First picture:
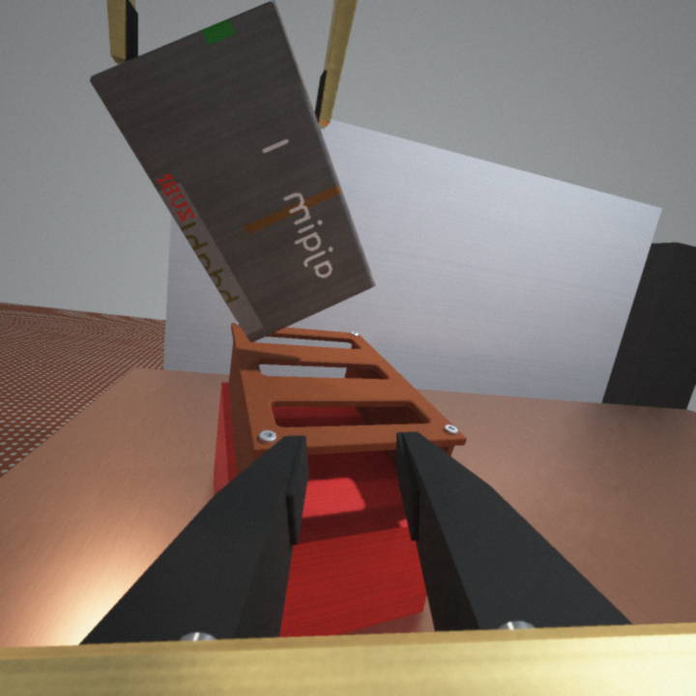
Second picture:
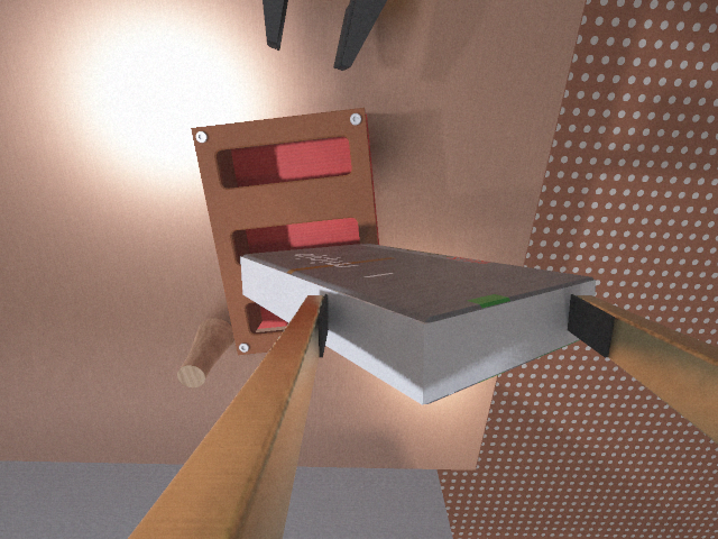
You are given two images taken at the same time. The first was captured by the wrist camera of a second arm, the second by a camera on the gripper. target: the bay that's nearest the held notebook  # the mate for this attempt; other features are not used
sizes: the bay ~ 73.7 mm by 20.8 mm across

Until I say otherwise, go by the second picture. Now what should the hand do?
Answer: Swing the held notebook's rear end 34° to the left and 4° toward the bottom of the picture, pivoting on its tip. Turn it 7° anticlockwise, as seen from its rear end. Move the held notebook 13.1 mm to the left and 7.1 mm toward the top of the picture. Then push it straight in.
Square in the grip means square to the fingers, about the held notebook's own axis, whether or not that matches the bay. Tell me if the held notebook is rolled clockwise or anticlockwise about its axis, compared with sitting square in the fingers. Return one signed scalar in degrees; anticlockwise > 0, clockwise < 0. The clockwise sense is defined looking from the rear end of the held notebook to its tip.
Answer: +1
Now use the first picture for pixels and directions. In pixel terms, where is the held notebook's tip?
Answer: (310, 308)
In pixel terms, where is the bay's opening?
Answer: (325, 368)
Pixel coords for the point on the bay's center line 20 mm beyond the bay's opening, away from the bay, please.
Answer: (332, 335)
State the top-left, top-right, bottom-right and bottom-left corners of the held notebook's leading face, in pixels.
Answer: (250, 329), (366, 276), (375, 286), (250, 343)
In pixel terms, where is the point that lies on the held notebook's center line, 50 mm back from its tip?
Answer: (268, 219)
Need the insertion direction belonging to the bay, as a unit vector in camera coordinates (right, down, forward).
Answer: [-0.21, 0.92, 0.33]
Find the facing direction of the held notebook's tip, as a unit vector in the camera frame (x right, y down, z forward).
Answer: [0.35, 0.79, 0.50]
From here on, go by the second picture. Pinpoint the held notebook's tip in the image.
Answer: (312, 267)
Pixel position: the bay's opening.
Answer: (296, 242)
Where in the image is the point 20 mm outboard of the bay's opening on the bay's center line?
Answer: (290, 248)
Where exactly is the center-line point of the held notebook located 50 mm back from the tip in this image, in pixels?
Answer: (371, 284)
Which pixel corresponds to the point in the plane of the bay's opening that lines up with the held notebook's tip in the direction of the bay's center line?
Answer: (319, 253)
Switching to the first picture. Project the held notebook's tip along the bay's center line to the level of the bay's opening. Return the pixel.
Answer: (301, 361)
